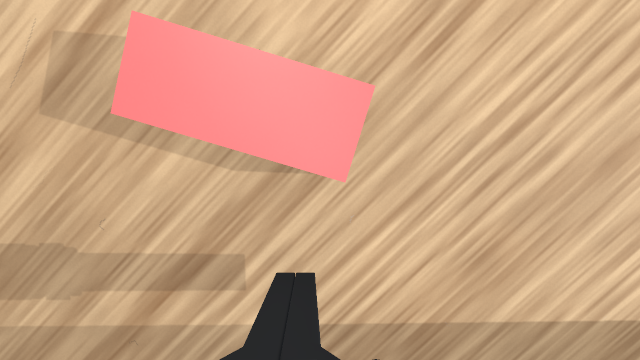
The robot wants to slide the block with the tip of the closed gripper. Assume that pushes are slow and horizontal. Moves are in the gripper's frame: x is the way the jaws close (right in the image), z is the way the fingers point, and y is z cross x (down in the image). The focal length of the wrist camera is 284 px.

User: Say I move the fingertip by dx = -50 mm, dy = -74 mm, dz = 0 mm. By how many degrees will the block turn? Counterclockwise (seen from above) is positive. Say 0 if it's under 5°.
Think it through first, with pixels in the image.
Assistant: The push goes from [295, 293] to [144, 88].
In the image, it goes mostly up.
The center of mass is at [251, 105].
The push's line passes left of the center of mass.
Pushing up, left of the center of mass, turns it clockwise.
Answer: -21
